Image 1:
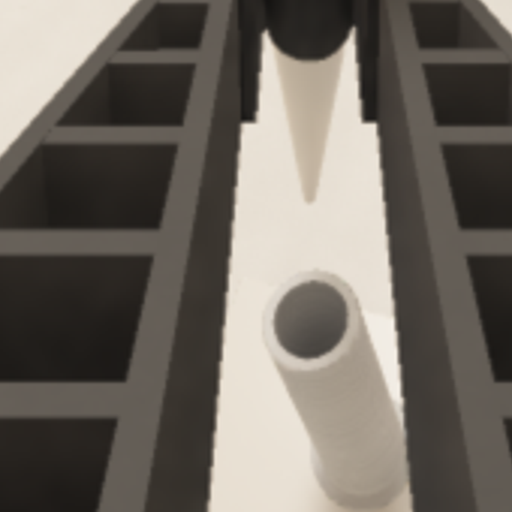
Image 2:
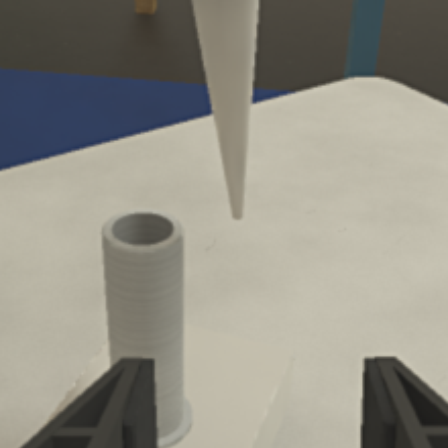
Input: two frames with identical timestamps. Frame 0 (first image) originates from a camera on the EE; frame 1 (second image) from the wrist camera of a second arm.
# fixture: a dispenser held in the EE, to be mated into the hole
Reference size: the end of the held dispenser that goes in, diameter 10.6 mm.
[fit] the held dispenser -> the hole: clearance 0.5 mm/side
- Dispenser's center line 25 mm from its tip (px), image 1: (309, 116)
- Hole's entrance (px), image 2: (142, 228)
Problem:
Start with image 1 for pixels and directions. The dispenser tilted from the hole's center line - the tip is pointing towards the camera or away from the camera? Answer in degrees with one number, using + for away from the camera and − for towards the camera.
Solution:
8.3
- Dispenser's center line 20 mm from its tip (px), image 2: (232, 127)
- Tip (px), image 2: (237, 216)
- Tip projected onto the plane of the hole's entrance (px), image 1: (313, 209)
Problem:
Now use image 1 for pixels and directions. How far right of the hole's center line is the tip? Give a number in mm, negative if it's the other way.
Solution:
6.5
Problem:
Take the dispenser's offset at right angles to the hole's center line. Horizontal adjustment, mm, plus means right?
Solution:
-6.5 mm
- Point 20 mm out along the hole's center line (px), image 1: (283, 251)
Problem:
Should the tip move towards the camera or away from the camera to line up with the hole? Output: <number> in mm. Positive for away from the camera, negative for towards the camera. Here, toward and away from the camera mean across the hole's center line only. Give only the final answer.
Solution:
-16.4
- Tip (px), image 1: (309, 197)
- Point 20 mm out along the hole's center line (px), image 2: (139, 130)
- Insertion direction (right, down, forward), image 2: [-0.05, 0.82, 0.56]
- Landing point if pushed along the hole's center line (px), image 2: (236, 232)
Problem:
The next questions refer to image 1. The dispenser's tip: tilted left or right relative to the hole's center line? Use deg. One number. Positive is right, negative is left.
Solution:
-8.7
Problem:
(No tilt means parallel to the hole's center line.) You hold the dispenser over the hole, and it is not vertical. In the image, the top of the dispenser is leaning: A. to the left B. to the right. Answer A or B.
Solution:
B
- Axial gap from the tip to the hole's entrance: 3.6 mm
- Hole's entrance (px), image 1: (310, 318)
